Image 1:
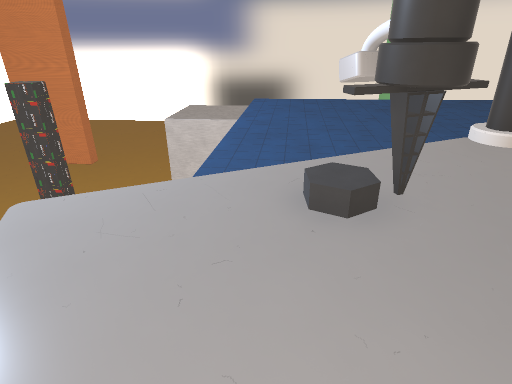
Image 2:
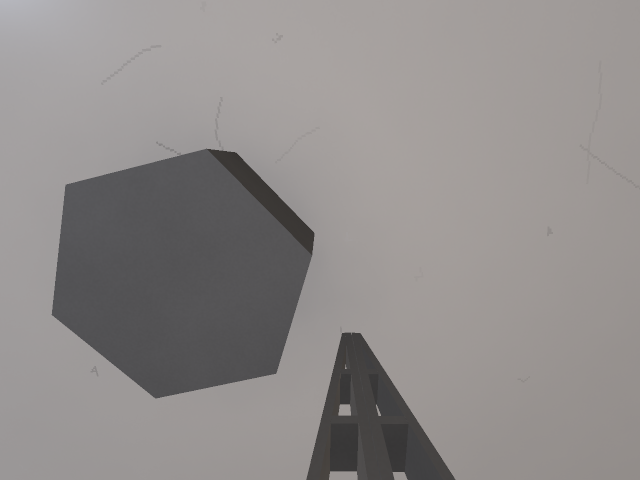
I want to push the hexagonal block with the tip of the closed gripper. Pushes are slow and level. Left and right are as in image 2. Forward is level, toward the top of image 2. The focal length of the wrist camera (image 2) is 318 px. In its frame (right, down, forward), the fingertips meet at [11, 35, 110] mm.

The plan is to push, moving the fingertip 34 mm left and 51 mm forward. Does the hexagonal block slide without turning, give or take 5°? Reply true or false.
false
